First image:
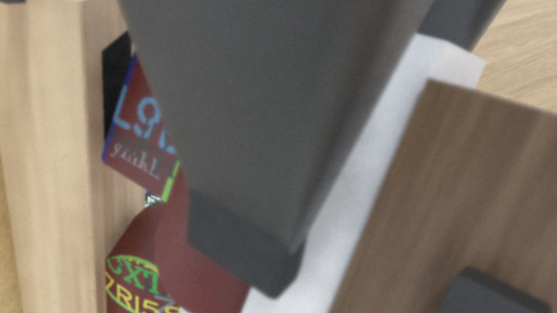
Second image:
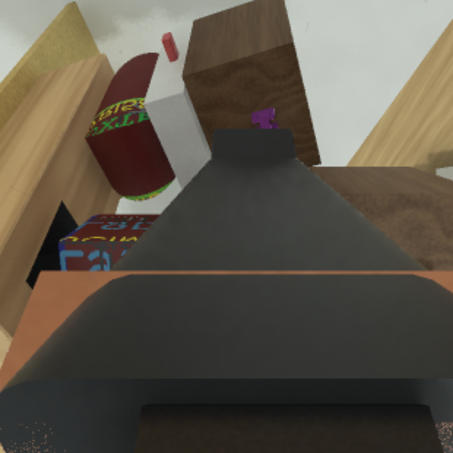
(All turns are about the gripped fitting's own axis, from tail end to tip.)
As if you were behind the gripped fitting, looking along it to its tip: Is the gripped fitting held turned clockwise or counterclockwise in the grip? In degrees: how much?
25 deg clockwise
